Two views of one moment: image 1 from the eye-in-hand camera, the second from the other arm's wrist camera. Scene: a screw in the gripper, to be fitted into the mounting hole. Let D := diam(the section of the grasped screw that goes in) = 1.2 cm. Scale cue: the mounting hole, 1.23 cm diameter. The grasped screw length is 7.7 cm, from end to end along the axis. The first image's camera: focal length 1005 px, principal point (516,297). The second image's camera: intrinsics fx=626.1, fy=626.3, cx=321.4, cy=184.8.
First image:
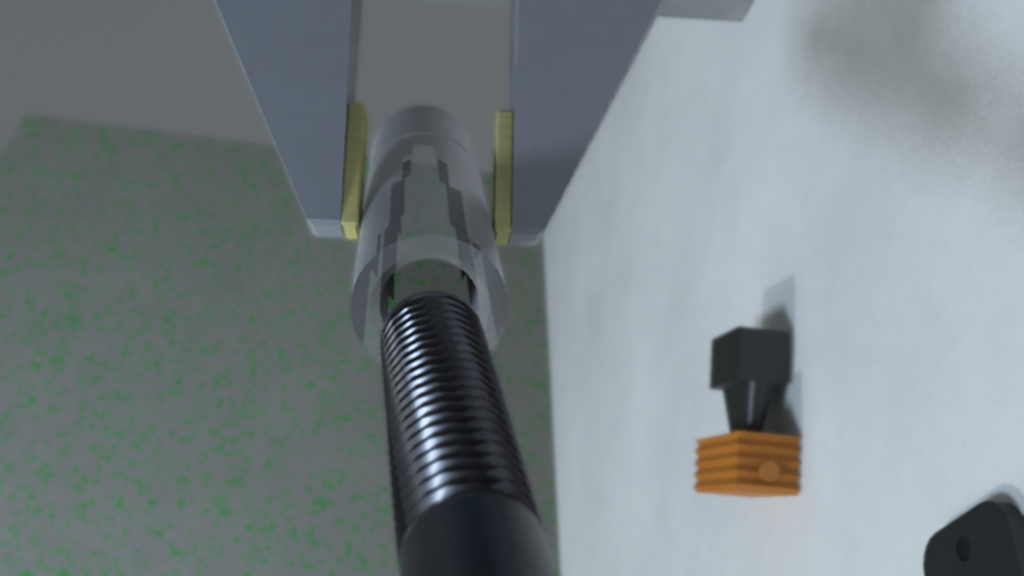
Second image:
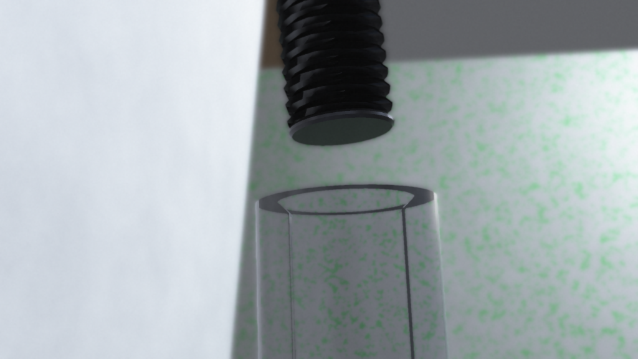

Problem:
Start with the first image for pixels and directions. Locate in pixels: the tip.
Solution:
(431,336)

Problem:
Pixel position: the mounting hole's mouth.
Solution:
(430,309)

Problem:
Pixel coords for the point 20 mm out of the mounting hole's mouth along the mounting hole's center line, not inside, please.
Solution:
(433,387)

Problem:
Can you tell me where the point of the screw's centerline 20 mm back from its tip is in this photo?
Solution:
(448,423)

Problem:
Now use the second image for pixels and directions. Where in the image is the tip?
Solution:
(342,132)

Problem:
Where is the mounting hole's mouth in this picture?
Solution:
(345,201)

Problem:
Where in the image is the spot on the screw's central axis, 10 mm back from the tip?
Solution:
(332,46)

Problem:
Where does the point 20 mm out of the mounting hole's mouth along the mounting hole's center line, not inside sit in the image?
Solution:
(337,25)

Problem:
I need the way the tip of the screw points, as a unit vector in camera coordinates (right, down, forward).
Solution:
[0.10, 0.98, -0.18]

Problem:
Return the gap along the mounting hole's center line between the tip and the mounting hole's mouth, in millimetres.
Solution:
7.6 mm

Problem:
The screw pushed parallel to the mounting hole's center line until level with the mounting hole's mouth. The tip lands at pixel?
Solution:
(345,201)

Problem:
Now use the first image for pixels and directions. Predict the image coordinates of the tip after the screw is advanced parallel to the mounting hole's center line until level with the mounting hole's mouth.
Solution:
(430,309)

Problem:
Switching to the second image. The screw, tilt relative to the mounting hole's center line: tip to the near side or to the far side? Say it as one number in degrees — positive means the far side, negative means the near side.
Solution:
0.5

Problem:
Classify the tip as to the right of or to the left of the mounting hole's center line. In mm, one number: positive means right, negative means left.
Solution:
0.0

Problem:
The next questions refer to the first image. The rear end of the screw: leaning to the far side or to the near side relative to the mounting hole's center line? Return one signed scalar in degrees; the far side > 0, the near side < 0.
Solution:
-0.1
